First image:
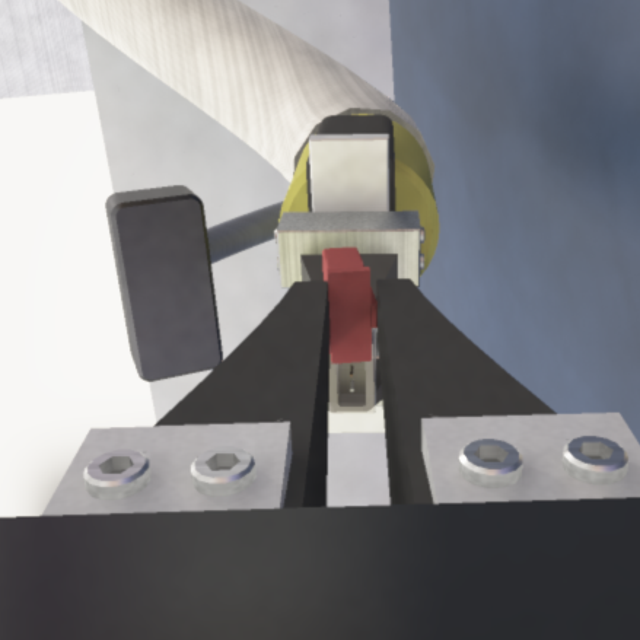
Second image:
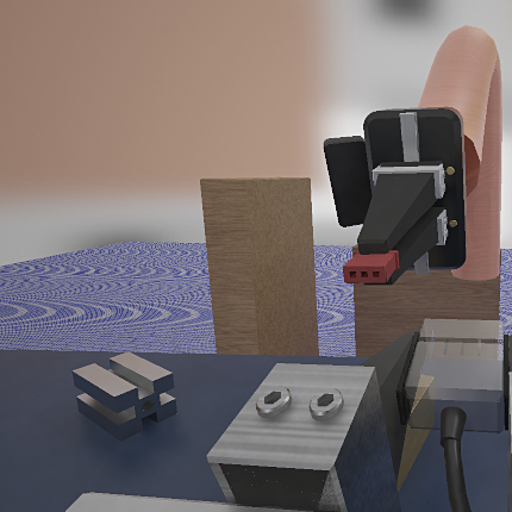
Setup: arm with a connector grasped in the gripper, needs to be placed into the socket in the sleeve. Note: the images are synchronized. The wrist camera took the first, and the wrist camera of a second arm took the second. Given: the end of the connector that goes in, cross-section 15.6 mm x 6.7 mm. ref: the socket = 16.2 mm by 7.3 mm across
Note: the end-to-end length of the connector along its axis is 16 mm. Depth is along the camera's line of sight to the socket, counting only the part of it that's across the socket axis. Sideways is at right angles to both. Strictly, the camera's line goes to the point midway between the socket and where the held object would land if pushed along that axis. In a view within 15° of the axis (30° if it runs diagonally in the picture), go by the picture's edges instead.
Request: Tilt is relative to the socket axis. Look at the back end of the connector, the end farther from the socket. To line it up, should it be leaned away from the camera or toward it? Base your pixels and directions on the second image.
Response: Toward it
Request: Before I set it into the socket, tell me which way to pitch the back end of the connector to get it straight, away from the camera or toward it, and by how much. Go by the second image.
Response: Toward the camera by 8.9°
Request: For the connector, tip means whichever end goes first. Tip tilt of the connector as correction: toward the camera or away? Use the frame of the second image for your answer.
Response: As correction, the tip should be tilted 8.9° away from the camera.
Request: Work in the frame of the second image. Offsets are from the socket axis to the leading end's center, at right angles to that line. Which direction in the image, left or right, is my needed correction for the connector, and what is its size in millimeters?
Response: Right, 35 mm
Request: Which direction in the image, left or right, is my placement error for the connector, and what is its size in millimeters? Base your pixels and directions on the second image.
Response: Left, 35 mm
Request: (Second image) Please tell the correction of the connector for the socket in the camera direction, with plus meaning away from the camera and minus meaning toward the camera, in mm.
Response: -16 mm
